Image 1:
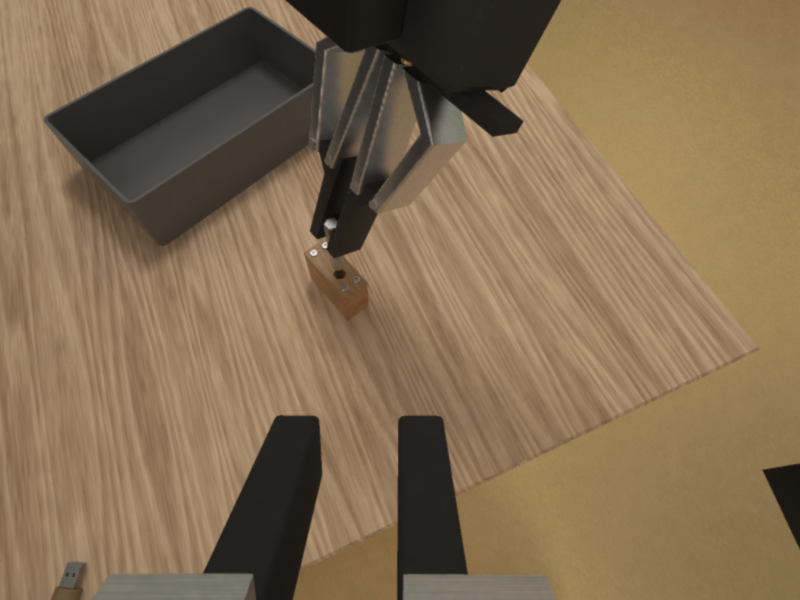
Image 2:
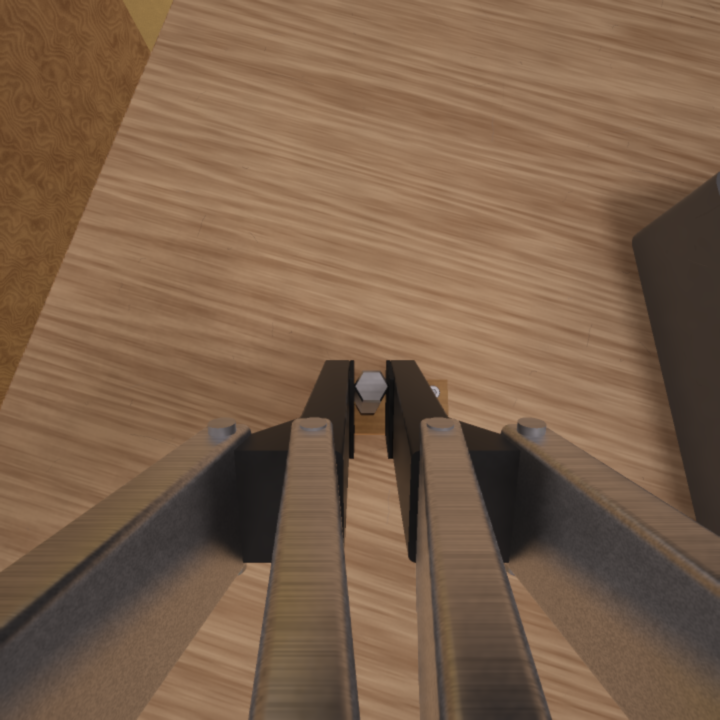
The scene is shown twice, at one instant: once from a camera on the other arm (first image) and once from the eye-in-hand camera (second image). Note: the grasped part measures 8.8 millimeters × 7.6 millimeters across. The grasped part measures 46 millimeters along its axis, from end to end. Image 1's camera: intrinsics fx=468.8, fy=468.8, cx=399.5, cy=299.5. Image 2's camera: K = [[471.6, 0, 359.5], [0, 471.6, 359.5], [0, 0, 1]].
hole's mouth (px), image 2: (367, 404)
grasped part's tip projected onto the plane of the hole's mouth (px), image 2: (367, 404)
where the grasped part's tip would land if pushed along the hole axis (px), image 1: (339, 273)
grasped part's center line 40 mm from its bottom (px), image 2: (370, 388)
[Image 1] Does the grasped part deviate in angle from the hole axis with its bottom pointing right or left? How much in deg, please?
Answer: 0 degrees
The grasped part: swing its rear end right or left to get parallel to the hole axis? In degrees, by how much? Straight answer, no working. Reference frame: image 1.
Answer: 0 degrees
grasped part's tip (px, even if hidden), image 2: (367, 401)
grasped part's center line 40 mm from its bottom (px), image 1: (332, 229)
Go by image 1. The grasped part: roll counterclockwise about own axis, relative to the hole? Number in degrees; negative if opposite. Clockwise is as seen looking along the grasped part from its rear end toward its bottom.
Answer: 0
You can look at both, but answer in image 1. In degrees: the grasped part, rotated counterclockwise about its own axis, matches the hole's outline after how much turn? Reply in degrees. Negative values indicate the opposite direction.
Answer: 0
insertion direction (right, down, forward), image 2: [0.00, 0.17, 0.99]
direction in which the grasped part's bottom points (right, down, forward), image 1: [-0.03, 0.45, 0.89]
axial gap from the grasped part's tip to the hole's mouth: 11 mm
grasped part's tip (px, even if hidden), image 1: (338, 265)
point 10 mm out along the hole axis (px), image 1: (338, 266)
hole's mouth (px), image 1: (339, 273)
